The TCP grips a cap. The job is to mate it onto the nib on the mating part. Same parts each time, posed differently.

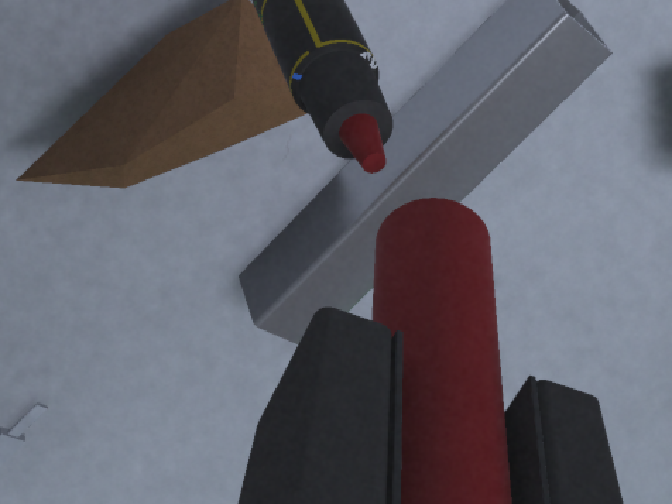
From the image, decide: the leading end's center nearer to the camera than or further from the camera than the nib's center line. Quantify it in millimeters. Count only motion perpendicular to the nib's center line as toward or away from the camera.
Further, 6 mm

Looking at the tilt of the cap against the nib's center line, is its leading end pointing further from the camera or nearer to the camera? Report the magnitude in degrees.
Further, 13 degrees

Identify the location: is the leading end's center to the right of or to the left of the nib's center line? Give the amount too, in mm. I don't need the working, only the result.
Right, 2 mm

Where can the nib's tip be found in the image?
x=374, y=163

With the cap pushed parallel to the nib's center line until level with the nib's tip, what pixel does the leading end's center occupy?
x=404, y=185

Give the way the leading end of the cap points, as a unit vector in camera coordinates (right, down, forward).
[-0.06, -0.60, 0.80]

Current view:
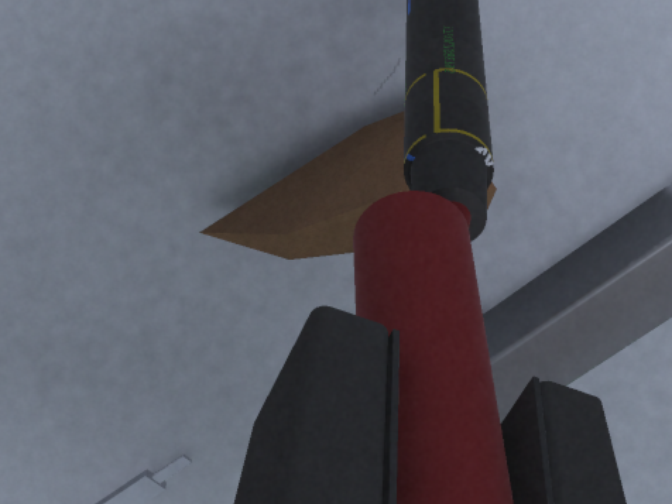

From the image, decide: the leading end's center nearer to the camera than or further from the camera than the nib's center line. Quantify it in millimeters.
Nearer, 3 mm

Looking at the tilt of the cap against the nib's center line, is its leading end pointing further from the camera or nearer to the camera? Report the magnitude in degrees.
Nearer, 2 degrees

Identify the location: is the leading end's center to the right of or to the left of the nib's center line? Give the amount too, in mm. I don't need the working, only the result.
Left, 5 mm

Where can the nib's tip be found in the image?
x=451, y=250

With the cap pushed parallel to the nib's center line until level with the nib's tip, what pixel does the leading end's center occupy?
x=411, y=233

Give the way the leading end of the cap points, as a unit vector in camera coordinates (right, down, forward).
[-0.12, -0.62, 0.78]

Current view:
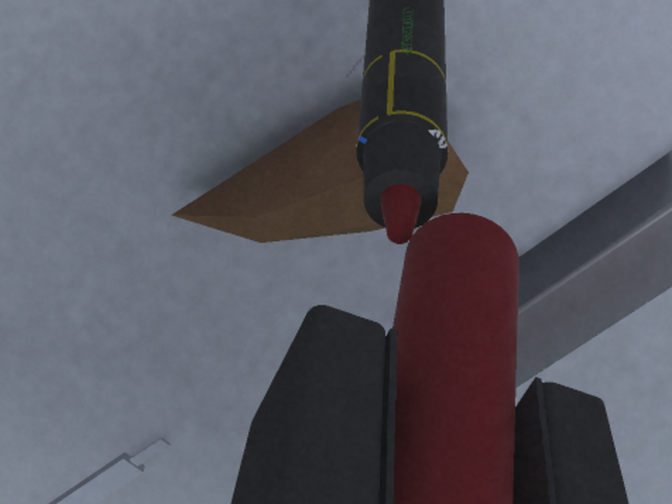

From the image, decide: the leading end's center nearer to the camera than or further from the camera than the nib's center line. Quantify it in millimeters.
Further, 4 mm

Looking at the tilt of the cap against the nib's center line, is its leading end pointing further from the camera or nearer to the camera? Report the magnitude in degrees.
Further, 5 degrees

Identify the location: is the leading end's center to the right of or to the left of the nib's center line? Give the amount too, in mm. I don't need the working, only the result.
Right, 8 mm

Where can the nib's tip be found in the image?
x=399, y=233

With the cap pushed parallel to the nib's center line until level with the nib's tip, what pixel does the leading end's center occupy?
x=461, y=256

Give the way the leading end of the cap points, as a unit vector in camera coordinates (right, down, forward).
[0.03, -0.54, 0.84]

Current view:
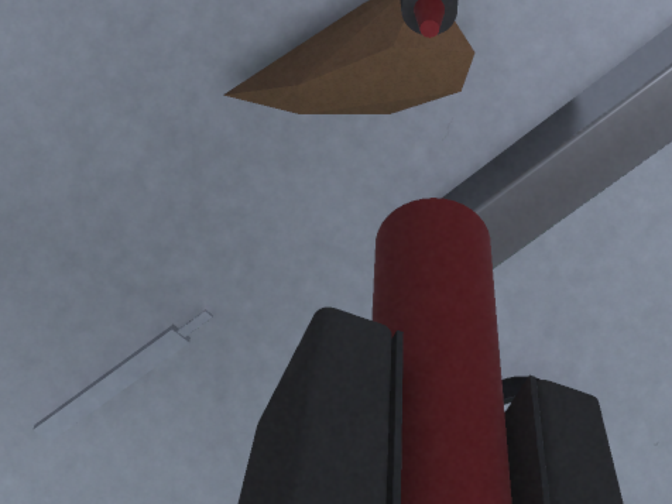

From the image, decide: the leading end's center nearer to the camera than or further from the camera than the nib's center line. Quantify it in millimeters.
0 mm

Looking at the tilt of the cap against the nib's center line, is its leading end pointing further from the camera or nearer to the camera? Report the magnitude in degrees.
0 degrees

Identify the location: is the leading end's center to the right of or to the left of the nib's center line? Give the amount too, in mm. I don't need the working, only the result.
0 mm

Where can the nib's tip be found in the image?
x=429, y=29

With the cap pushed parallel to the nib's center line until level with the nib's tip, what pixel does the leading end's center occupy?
x=429, y=29

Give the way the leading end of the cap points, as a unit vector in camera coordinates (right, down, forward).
[-0.06, -0.60, 0.80]

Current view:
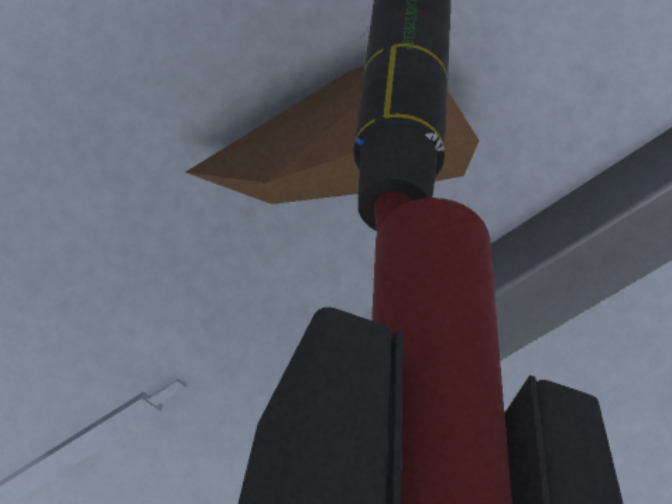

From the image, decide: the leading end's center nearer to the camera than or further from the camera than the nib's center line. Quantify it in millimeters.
Nearer, 1 mm

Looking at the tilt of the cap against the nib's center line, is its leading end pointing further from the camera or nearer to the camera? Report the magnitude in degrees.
Further, 6 degrees

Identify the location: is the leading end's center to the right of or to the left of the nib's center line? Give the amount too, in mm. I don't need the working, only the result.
Right, 5 mm

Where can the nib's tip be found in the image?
x=391, y=244

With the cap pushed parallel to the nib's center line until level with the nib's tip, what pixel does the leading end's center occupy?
x=433, y=239

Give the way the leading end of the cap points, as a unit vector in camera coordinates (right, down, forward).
[-0.06, -0.60, 0.80]

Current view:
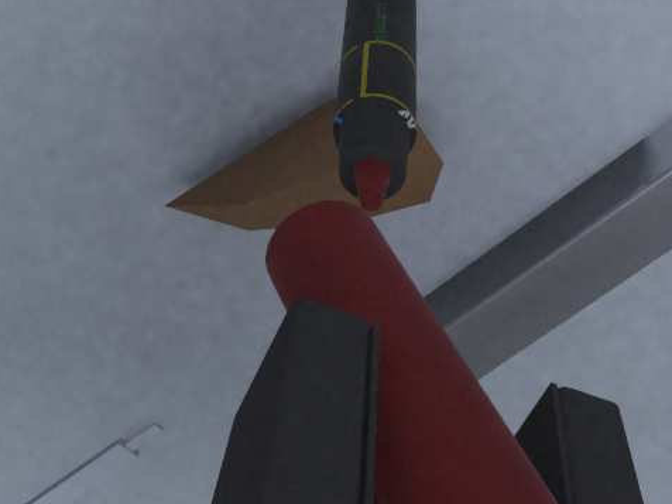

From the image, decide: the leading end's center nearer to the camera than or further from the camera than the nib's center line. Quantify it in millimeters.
Nearer, 5 mm

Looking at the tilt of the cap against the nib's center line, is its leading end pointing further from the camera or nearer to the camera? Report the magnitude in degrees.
Further, 5 degrees

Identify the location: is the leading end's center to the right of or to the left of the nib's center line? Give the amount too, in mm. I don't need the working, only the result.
Left, 6 mm

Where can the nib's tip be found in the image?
x=371, y=201

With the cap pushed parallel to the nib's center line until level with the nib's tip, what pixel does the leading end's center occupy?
x=331, y=168

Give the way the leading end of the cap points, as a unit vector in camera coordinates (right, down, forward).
[-0.41, -0.52, 0.75]

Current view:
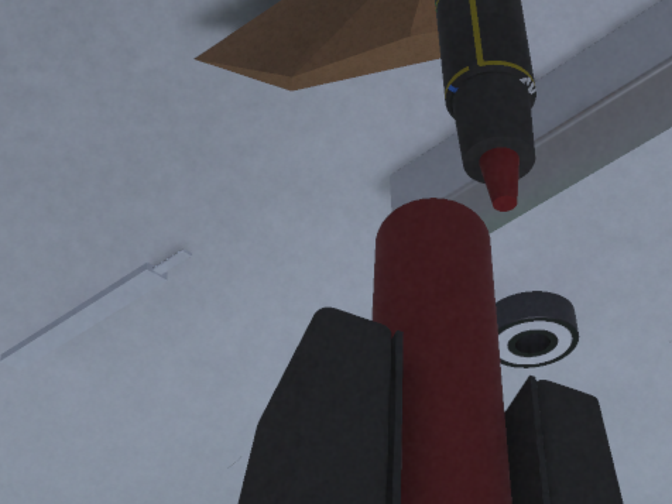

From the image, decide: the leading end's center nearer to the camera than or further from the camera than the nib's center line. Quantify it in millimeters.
0 mm

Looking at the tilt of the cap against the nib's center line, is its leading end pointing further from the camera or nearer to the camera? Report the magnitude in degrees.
Further, 17 degrees

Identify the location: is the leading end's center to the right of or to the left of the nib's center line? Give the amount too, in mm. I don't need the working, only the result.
Left, 10 mm

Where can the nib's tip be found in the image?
x=504, y=203

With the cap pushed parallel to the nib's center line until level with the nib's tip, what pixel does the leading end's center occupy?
x=430, y=214

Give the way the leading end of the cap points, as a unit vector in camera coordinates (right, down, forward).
[-0.06, -0.60, 0.80]

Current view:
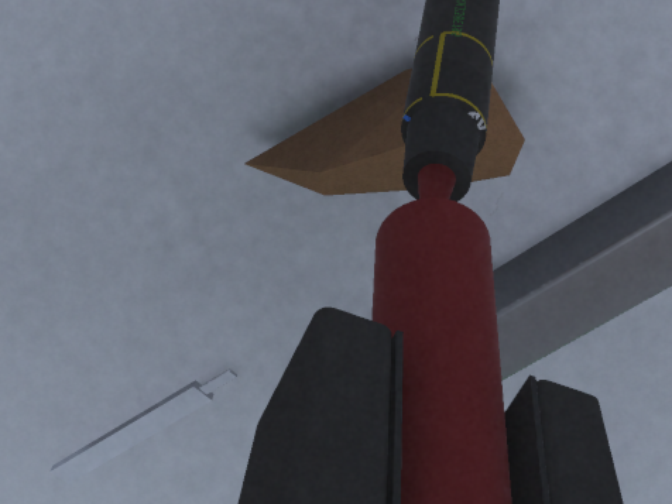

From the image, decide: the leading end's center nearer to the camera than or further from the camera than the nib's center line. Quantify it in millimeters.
Nearer, 4 mm

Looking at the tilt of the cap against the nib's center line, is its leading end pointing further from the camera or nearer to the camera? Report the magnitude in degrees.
Further, 4 degrees

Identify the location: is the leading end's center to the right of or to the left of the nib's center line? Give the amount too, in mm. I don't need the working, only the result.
Right, 1 mm

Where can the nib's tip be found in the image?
x=432, y=211

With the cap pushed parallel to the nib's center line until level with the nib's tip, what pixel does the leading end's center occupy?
x=441, y=188

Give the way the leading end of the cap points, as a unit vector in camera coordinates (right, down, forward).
[-0.06, -0.60, 0.80]
